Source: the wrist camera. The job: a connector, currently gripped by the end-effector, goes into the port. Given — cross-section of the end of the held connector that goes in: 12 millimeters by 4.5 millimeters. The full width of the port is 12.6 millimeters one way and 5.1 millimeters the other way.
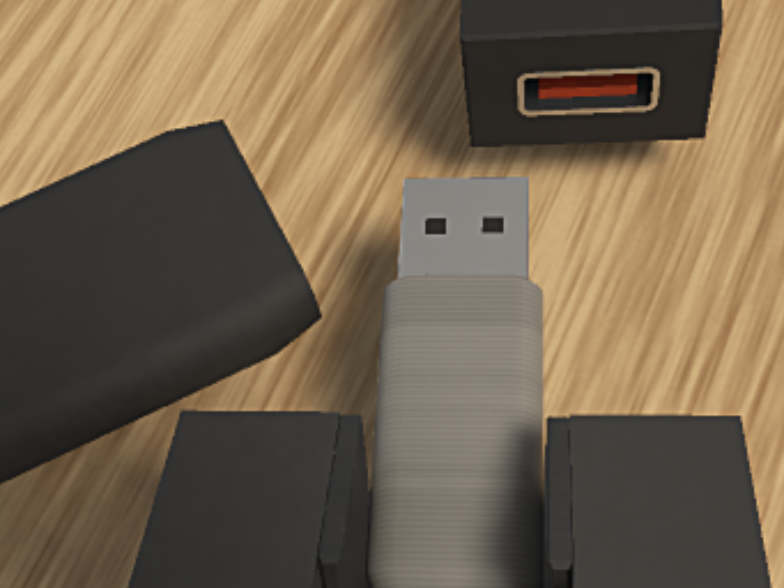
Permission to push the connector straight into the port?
Not yet. Shift the connector 12 mm right. Then slide it straight in.
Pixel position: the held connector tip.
(466, 190)
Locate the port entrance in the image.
(587, 92)
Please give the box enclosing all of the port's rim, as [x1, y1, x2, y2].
[523, 71, 654, 111]
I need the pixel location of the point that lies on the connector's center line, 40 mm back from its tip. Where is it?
(454, 583)
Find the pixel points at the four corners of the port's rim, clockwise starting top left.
(523, 77), (654, 71), (650, 106), (524, 111)
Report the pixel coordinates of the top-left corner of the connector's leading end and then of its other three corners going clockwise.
(402, 176), (529, 174), (528, 203), (406, 204)
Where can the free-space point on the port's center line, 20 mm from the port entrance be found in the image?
(590, 261)
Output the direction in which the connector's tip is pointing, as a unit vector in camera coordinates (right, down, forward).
[0.06, -0.90, 0.43]
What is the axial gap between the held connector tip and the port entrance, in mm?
12 mm
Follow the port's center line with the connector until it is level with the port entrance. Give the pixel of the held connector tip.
(469, 94)
